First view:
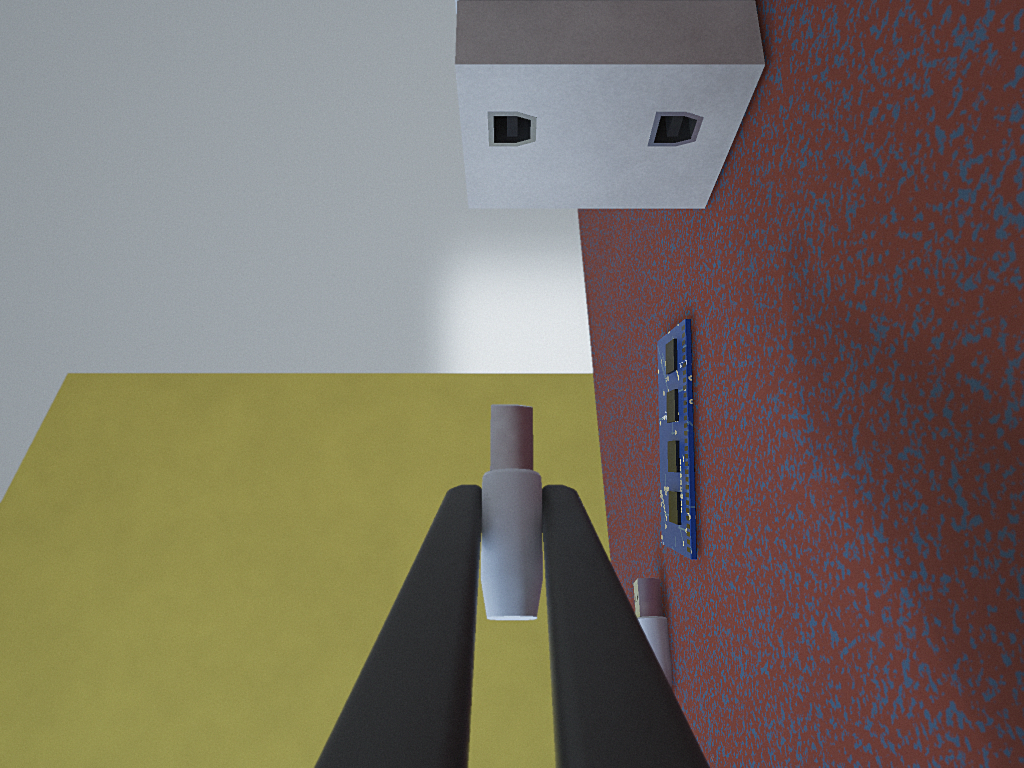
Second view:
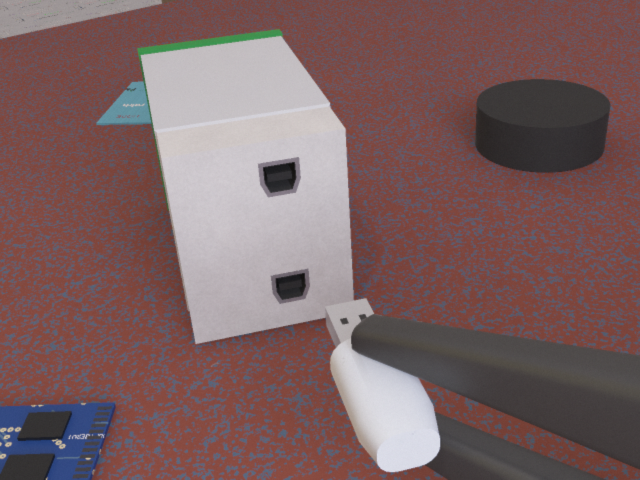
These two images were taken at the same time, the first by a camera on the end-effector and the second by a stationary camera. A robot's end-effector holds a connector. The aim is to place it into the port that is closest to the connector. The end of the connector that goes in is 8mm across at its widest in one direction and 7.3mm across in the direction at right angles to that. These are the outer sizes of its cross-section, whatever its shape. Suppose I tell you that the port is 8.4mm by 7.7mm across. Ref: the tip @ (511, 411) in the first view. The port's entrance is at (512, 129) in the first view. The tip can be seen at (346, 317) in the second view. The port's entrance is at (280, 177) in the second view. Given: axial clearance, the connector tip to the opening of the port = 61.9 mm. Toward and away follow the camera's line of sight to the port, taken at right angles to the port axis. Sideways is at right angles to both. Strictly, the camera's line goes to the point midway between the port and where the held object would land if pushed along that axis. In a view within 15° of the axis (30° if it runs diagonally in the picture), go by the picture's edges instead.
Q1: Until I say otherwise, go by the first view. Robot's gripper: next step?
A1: It's lined up and straight, so push it straight in.
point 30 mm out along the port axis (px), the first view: (512, 255)
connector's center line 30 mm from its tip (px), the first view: (511, 584)
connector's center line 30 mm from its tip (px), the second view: (397, 426)
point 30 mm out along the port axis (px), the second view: (307, 235)
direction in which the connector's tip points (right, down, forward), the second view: [-0.24, -0.49, 0.83]
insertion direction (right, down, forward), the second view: [-0.24, -0.49, 0.83]
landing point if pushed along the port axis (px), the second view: (280, 177)
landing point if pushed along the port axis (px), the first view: (511, 129)

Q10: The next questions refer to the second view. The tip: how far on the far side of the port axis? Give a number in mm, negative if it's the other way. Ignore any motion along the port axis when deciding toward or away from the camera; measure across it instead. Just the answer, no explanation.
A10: 0.0
